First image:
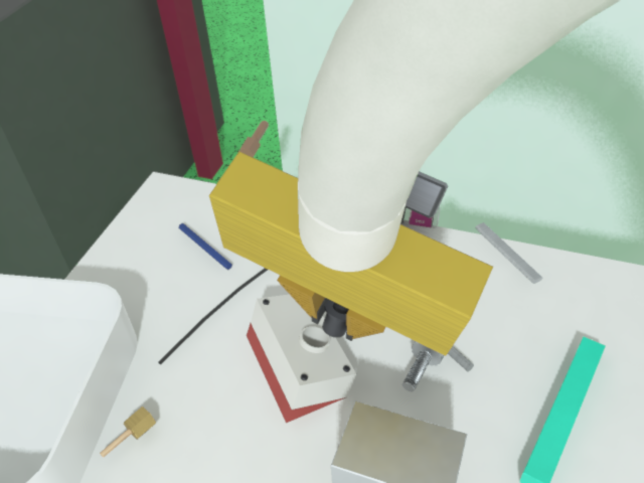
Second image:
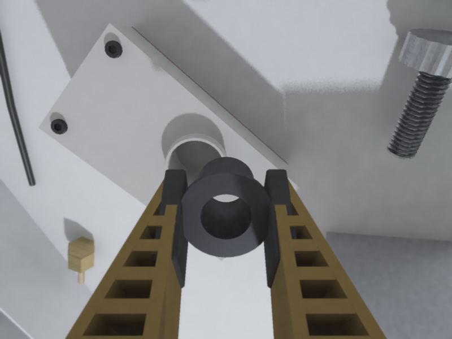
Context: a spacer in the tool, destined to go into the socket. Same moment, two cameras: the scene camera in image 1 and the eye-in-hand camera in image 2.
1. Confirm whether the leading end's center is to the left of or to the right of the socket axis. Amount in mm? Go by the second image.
right, 10.4 mm
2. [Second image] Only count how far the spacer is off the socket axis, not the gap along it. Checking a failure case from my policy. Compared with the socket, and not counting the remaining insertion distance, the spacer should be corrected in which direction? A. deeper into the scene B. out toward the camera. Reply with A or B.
A
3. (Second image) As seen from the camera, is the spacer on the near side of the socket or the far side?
near
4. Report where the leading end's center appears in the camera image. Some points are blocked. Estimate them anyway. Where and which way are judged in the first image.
(334, 328)
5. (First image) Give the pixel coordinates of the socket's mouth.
(315, 337)
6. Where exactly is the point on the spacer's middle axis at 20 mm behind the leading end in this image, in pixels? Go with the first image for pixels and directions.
(341, 308)
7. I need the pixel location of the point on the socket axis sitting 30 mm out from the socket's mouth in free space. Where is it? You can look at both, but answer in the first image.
(325, 307)
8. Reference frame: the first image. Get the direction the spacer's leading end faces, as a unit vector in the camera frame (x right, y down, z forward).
[-0.24, 0.77, 0.59]
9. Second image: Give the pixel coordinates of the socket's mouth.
(195, 167)
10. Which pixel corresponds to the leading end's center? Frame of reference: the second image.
(226, 183)
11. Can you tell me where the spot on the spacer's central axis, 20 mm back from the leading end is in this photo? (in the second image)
(226, 216)
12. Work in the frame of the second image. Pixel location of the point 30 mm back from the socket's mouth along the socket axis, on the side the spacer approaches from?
(185, 208)
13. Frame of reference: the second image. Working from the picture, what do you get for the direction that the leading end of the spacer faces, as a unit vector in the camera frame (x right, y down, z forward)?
[0.00, -0.36, 0.93]
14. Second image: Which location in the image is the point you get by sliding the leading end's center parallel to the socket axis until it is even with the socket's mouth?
(226, 166)
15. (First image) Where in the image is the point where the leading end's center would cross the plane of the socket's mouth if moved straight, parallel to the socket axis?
(328, 343)
